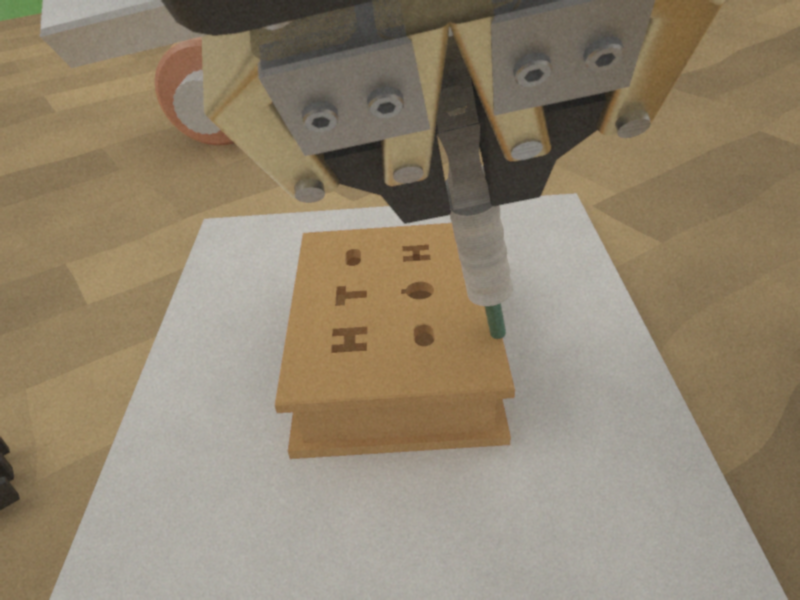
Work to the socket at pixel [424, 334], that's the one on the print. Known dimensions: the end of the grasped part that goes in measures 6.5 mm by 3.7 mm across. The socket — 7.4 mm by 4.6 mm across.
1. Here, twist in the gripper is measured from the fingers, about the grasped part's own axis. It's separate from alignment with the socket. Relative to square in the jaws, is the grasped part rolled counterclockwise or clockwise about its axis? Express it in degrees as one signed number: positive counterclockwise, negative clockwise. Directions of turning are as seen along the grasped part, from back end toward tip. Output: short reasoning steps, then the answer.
Across its tip, its midline runs from (489, 331) to (505, 328)
Square in the fingers, that would run from (489, 331) to (505, 328)
So it's rolled about 0°
So: 0

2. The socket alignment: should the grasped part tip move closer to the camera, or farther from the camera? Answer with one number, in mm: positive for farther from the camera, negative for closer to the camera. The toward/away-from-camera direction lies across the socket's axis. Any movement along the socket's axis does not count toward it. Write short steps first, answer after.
Tip at (497, 329), socket at (424, 334)
Gap along the axis ≈ 0.5 mm
Pushed straight in, it lands at (497, 331)
Its miss has a component of 4.1 px farther from the camera
Scale that way ≈ 2.93 px/mm
Offset = 4.1 / 2.93 = 1.4 mm
So: -1.4

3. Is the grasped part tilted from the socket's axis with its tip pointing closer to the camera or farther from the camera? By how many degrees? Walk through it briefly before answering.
If it were straight, the grasped part would be seen about 48° from end-on
It's seen about 46° from end-on
Its back end leans 48 - 46 = 2° closer to the camera, so its tip points farther from the camera
So: Farther, 2°

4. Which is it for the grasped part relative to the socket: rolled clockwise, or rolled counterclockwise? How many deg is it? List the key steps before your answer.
Across its tip, its midline runs from (489, 331) to (505, 328)
Matched to the socket, that would run from (489, 331) to (505, 328)
So it's rolled about 0°
So: 0°

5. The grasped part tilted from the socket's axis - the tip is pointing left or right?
Right

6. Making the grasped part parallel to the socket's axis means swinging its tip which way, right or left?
Left

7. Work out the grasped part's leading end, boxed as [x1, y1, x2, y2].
[488, 320, 506, 339]

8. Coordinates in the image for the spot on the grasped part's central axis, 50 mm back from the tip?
(458, 132)

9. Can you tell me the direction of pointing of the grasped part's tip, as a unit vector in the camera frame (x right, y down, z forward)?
[0.24, 0.74, 0.63]
